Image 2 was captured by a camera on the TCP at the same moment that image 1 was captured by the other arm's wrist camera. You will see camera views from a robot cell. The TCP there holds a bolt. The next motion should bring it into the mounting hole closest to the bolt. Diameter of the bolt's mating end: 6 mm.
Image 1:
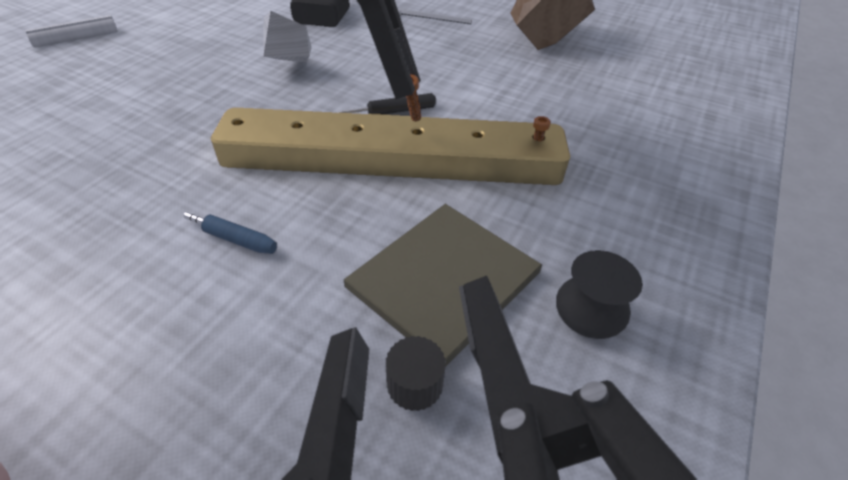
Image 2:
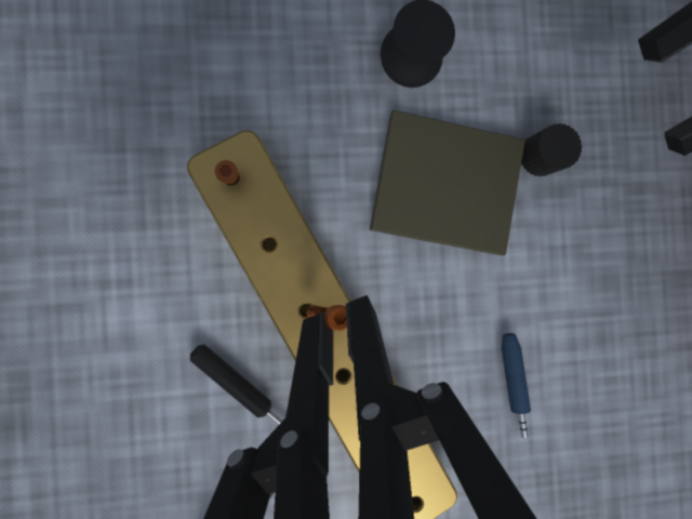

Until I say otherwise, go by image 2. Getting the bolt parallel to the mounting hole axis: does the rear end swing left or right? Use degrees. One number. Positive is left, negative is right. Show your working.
Leading end at (313, 312)
20 mm back along its center line: (331, 316)
If it were straight, that would be at (314, 319)
The difference has a component of 17.2 px right
At about 2.66 px/mm, that's 17.2 / 2.66 = 6.5 mm
Its rear end leans asin(6.5 / 20) = 19° that way, so its leading end points left
So: 19

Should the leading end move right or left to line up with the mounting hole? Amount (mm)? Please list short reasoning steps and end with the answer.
Leading end at (313, 312), mounting hole at (306, 310)
Gap along the axis ≈ 10.4 mm
Pushed straight in, it lands at (312, 308)
Its miss has a component of 5.9 px right
Scale that way ≈ 2.24 px/mm
Offset = 5.9 / 2.24 = 2.6 mm
So: Left, 2.6 mm

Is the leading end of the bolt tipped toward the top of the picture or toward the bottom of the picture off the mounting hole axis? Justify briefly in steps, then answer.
Leading end at (313, 312)
20 mm back along its center line: (331, 316)
If it were straight, that would be at (314, 319)
The difference has a component of 2.2 px toward the top of the picture
At about 2.67 px/mm, that's 2.2 / 2.67 = 0.8 mm
Its rear end leans asin(0.8 / 20) = 2° that way, so its leading end points toward the bottom of the picture
So: Down
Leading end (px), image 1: (416, 117)
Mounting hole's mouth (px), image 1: (417, 130)
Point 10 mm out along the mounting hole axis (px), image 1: (417, 115)
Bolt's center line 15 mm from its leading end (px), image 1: (412, 99)
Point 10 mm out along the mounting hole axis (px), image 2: (306, 313)
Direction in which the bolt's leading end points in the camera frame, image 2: [-0.42, 0.05, 0.91]
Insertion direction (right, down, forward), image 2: [-0.10, 0.01, 0.99]
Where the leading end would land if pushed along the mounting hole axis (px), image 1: (416, 133)
